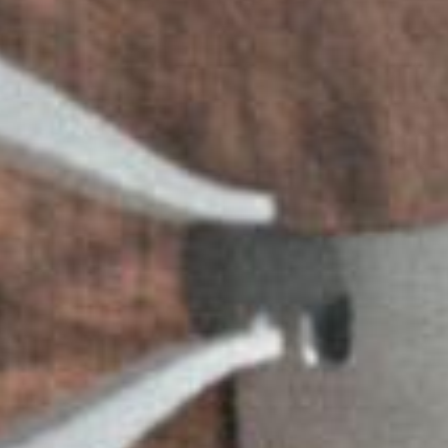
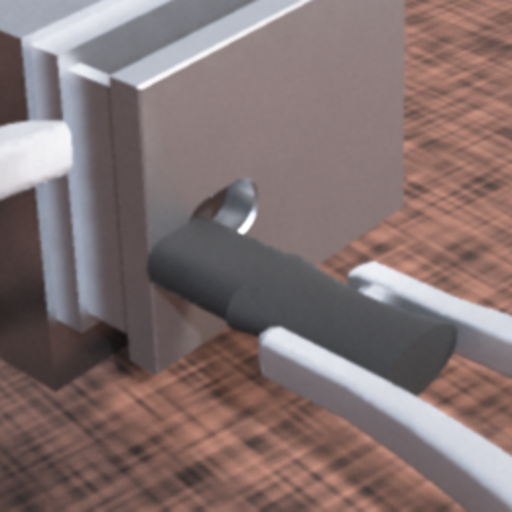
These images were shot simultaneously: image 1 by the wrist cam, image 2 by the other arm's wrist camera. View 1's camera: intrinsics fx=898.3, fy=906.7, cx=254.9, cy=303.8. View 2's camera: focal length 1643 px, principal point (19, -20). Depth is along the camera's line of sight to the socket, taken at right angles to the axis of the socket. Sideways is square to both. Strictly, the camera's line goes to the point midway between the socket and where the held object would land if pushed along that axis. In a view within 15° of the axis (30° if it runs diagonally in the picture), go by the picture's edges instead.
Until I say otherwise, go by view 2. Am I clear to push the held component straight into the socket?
No. Shift the held component 8.3 mm up in the image and 8.1 mm away from the camera. Then push it straight in.
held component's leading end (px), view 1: (321, 270)
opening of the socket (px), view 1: (329, 325)
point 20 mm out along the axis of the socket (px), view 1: (290, 333)
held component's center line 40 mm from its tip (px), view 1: (234, 276)
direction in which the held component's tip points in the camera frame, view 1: [0.44, -0.06, 0.89]
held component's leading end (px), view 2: (179, 249)
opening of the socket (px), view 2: (222, 217)
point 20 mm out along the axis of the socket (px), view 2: (312, 258)
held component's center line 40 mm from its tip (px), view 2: (368, 340)
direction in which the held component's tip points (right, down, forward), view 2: [-0.67, -0.24, 0.70]
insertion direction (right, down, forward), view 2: [-0.67, -0.24, 0.70]
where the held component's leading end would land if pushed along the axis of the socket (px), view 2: (178, 249)
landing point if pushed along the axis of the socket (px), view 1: (322, 270)
